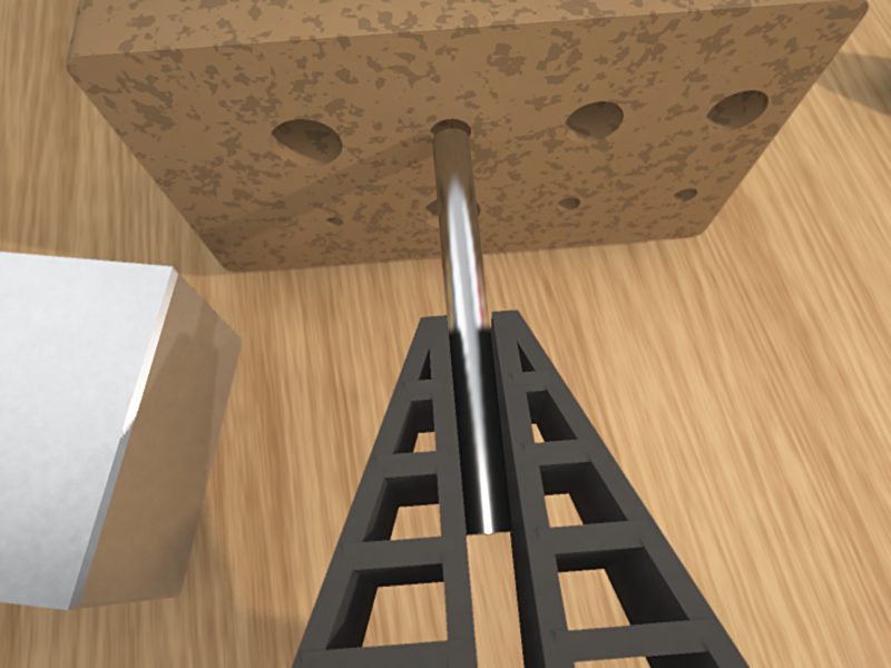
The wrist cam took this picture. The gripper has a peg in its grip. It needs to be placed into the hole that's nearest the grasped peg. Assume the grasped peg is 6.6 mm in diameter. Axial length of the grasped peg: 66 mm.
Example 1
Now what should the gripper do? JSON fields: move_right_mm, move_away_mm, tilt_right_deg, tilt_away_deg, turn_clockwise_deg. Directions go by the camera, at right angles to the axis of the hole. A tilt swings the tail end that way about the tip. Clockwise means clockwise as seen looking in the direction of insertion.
{"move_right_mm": 0.0, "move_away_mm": -0.1, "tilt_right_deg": 0, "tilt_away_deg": -1, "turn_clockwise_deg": 0}
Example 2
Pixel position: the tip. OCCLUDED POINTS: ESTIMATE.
(450, 141)
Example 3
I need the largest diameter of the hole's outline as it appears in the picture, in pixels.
42 px
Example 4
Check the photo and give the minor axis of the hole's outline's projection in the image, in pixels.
28 px
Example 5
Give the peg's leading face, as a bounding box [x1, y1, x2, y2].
[432, 128, 469, 153]
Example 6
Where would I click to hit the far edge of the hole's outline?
(451, 147)
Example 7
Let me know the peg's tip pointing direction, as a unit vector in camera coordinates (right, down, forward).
[-0.08, -0.93, 0.35]
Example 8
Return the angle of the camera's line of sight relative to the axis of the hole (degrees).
50 deg
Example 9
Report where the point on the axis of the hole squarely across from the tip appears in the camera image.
(450, 140)
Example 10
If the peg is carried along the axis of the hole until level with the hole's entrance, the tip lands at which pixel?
(450, 133)
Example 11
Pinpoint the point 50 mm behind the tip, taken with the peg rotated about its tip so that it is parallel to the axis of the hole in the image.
(477, 420)
